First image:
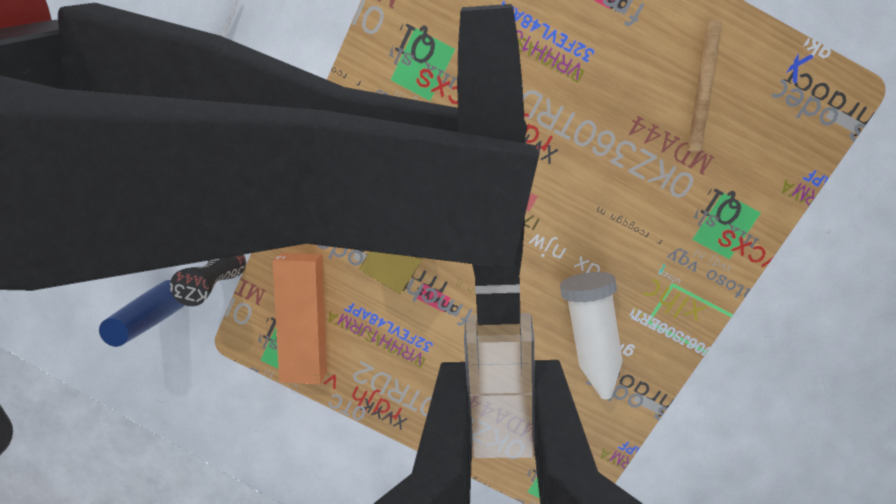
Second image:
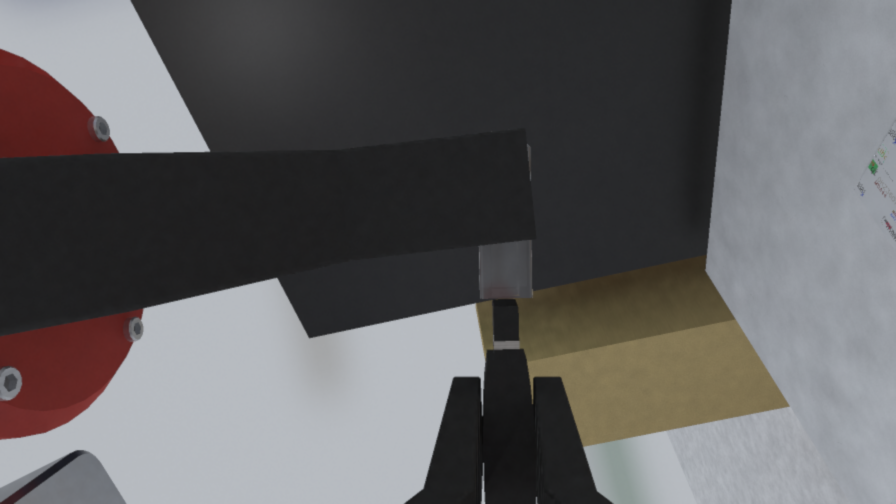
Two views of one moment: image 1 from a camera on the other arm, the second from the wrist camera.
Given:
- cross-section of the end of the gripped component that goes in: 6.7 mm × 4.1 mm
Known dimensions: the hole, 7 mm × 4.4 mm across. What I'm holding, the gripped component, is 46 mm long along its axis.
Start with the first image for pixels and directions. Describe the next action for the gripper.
It's lined up and straight, so guide it straight in.
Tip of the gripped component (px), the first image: [498, 318]
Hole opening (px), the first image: [498, 327]
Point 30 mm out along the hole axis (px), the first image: [491, 144]
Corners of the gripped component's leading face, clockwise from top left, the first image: [477, 312], [519, 310], [520, 324], [477, 325]
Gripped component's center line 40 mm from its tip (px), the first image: [488, 56]
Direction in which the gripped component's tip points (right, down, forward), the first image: [0.07, 0.90, 0.43]
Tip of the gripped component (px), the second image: [504, 302]
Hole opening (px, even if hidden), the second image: [504, 292]
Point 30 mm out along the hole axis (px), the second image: [507, 464]
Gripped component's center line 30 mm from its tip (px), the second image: [508, 474]
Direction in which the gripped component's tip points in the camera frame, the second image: [-0.03, -0.99, -0.11]
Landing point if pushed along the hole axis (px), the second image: [504, 292]
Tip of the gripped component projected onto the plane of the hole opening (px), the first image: [499, 327]
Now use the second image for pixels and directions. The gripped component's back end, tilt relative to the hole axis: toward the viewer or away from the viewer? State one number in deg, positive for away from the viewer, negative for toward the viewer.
0
